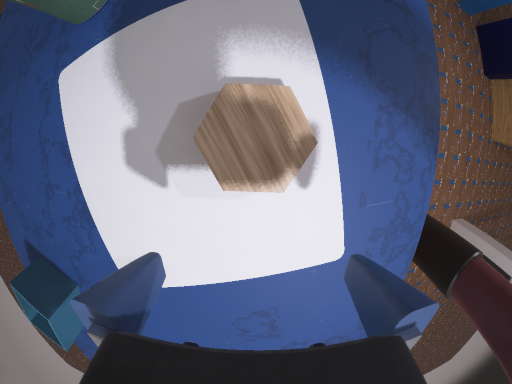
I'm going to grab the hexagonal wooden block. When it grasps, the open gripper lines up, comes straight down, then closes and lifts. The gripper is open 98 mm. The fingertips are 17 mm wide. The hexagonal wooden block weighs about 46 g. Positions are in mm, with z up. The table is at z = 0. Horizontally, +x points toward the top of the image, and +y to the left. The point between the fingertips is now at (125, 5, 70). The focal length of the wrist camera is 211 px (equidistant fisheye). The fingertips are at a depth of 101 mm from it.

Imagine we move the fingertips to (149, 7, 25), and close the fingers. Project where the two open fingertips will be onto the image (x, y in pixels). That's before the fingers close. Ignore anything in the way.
(180, 196) and (326, 197)

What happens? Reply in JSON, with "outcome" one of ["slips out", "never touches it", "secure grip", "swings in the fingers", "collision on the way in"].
{"outcome": "never touches it"}

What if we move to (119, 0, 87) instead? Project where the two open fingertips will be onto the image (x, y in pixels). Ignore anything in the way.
(164, 296) and (364, 295)

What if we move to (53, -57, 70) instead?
(273, 343) and (391, 325)

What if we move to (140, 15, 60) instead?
(149, 232) and (328, 236)

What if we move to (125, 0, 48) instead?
(183, 245) and (341, 246)

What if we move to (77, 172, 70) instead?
(38, 277) and (102, 304)

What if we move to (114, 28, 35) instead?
(156, 247) and (294, 252)

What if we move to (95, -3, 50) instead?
(195, 285) and (338, 284)

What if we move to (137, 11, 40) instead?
(169, 222) and (324, 224)
